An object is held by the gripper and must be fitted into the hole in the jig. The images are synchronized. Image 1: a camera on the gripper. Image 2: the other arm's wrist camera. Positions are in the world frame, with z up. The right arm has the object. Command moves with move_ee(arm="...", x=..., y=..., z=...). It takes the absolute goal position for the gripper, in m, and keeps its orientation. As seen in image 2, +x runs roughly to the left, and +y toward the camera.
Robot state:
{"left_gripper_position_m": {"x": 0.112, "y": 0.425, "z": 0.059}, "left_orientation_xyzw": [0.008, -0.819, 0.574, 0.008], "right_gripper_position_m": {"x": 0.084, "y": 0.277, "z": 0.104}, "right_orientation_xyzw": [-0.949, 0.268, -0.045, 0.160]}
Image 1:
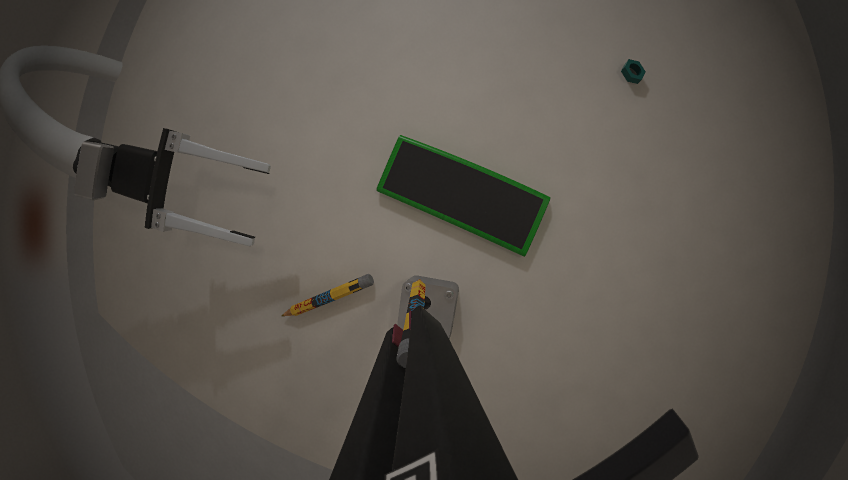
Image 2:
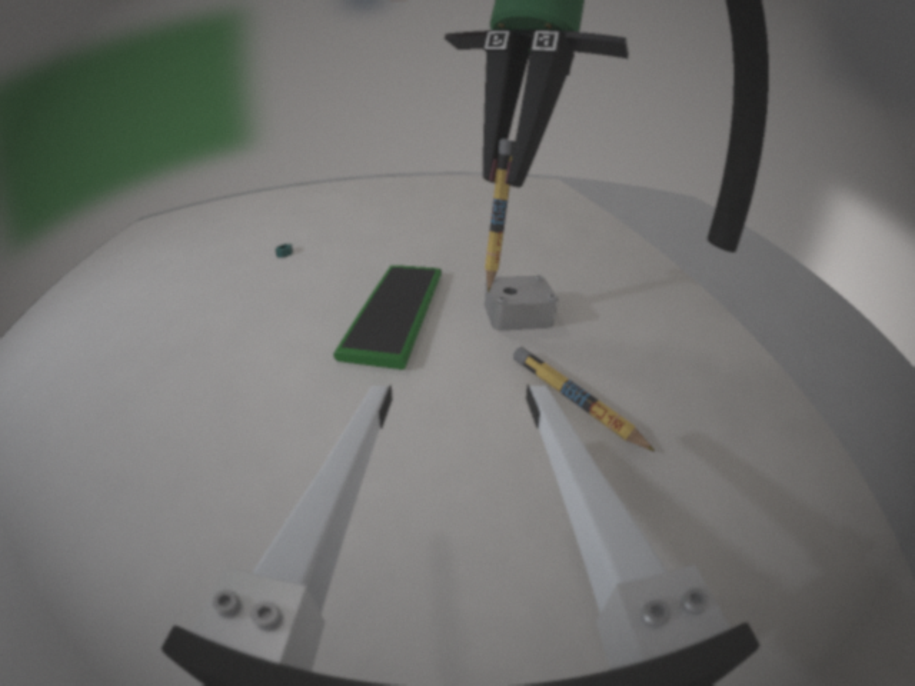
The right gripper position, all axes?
{"x": 0.084, "y": 0.277, "z": 0.104}
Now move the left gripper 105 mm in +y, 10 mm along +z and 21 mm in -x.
move_ee(arm="left", x=0.091, y=0.530, z=0.069)
